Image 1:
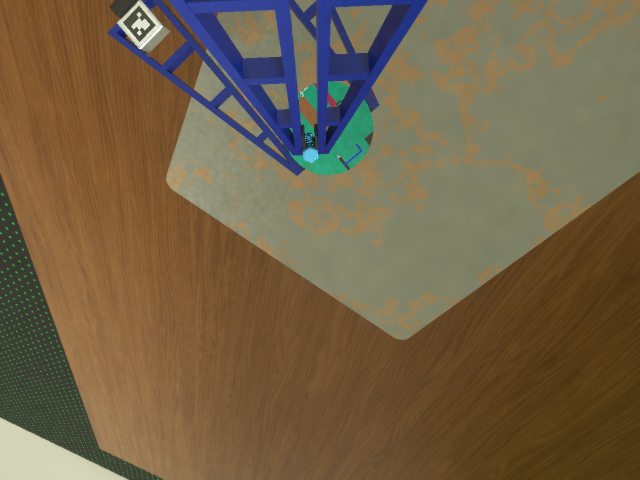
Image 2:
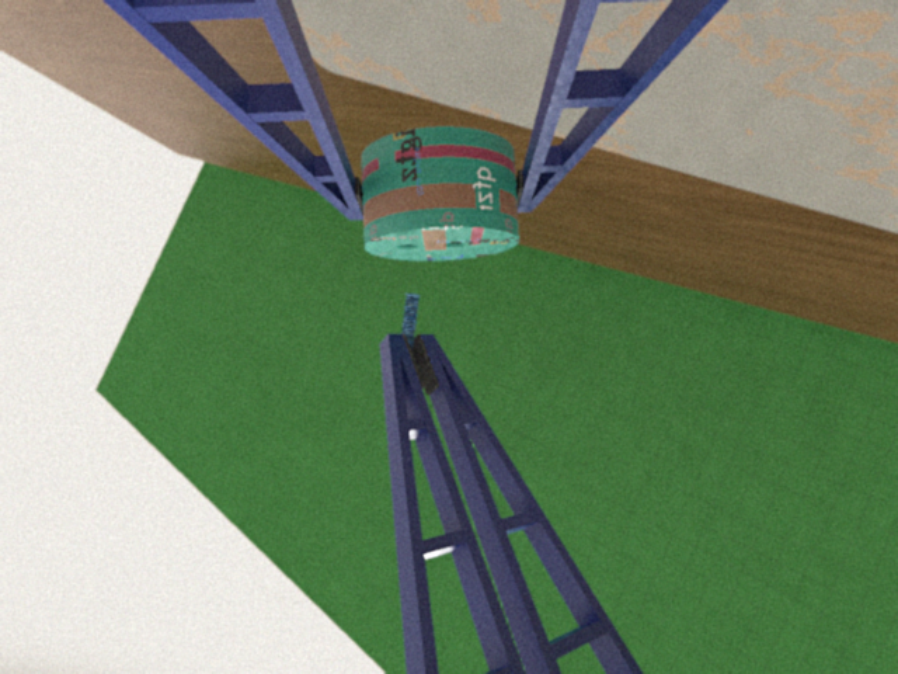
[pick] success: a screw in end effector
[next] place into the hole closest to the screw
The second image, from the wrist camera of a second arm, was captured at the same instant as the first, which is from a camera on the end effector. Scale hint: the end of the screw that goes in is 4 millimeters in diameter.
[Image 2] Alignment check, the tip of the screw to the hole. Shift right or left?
left
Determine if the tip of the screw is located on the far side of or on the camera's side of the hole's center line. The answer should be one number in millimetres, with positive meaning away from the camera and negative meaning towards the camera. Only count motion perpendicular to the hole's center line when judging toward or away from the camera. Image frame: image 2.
-4
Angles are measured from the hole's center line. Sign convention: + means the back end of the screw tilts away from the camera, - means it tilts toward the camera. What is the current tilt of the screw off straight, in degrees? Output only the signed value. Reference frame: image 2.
+16
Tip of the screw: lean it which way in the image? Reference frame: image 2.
Left
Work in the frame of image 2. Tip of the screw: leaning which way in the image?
Right
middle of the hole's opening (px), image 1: (311, 141)
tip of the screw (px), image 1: (308, 135)
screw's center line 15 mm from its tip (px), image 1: (309, 149)
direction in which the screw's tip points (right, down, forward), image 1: [-0.06, -0.60, 0.80]
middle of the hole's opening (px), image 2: (407, 247)
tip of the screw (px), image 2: (413, 294)
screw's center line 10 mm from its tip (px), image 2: (408, 328)
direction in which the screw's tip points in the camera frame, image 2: [0.14, -0.97, -0.21]
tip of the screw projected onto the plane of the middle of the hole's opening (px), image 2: (410, 243)
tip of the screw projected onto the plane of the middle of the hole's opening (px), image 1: (308, 133)
